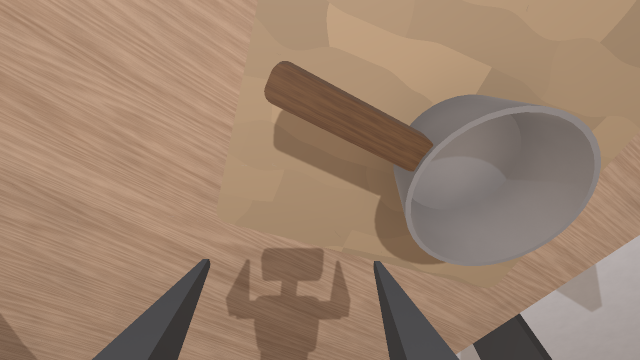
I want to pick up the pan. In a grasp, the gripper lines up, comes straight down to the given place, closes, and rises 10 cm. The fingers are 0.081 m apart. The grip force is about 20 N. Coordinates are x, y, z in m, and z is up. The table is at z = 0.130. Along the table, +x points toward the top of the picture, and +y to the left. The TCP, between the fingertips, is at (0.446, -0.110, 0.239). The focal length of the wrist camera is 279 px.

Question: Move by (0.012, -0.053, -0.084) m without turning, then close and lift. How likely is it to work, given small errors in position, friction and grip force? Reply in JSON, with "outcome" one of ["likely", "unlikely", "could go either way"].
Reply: {"outcome": "likely"}

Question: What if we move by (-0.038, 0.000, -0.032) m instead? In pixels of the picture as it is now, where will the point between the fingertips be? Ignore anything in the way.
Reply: (298, 268)

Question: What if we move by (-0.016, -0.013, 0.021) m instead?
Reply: (319, 321)

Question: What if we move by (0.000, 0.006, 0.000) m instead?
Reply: (280, 262)

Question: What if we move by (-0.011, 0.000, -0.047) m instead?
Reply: (298, 222)
